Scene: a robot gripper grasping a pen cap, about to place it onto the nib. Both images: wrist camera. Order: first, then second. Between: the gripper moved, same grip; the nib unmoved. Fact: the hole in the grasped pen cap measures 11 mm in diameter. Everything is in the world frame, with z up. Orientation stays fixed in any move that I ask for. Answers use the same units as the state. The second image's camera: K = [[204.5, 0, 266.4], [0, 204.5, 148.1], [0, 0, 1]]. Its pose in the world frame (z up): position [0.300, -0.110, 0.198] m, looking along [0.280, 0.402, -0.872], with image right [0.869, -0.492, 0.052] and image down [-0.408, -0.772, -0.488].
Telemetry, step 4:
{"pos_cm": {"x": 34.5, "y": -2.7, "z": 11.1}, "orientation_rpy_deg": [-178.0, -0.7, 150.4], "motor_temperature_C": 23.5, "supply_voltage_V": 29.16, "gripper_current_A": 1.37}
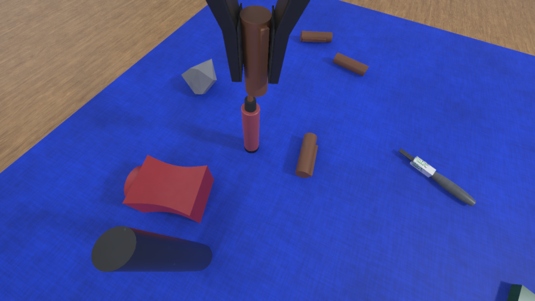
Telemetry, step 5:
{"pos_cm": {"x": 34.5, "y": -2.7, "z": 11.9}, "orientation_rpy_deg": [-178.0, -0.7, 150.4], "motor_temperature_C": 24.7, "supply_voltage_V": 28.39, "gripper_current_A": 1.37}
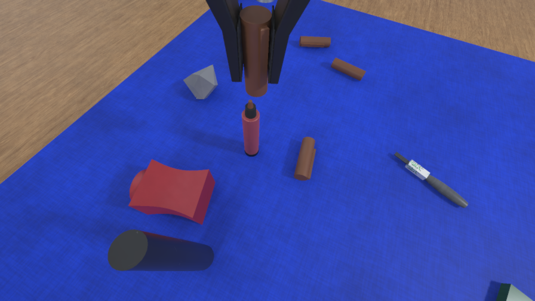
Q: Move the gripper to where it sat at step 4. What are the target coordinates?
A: {"x": 34.5, "y": -2.7, "z": 11.1}
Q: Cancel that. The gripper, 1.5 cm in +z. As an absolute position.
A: {"x": 34.5, "y": -2.7, "z": 13.4}
